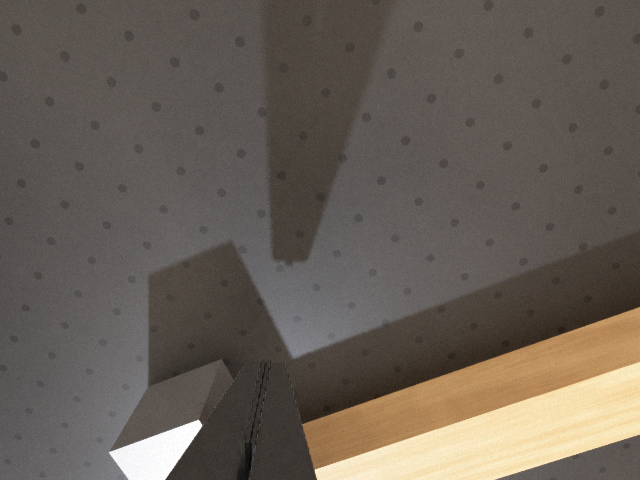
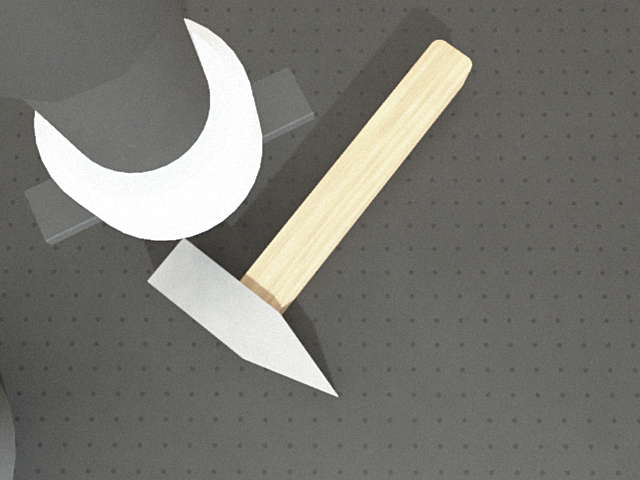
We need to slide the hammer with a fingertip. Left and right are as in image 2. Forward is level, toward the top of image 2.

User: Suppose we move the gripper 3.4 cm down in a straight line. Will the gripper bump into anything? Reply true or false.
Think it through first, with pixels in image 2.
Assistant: Path of the gripper's tip: [210, 210] to [221, 226]
Height above the table: 2.0 cm to -1.4 cm
After 2.1 cm, a finger hits the table at [211, 207].
Answer: true
